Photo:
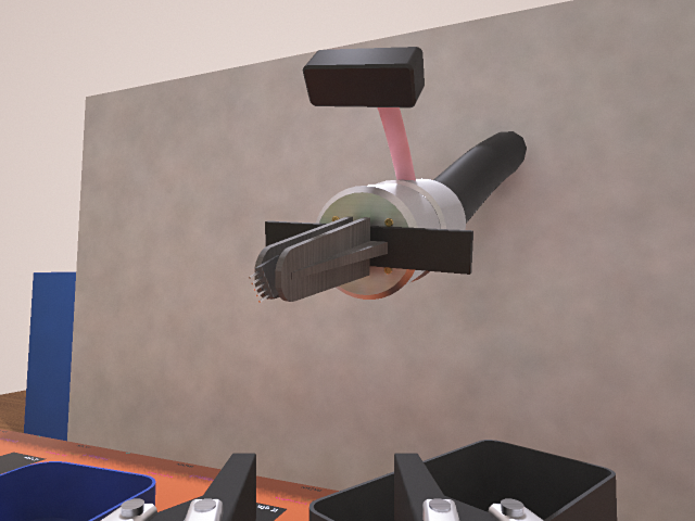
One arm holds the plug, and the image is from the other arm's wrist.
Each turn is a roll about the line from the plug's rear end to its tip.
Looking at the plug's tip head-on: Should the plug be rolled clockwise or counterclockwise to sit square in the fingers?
clockwise
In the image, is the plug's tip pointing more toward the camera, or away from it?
toward
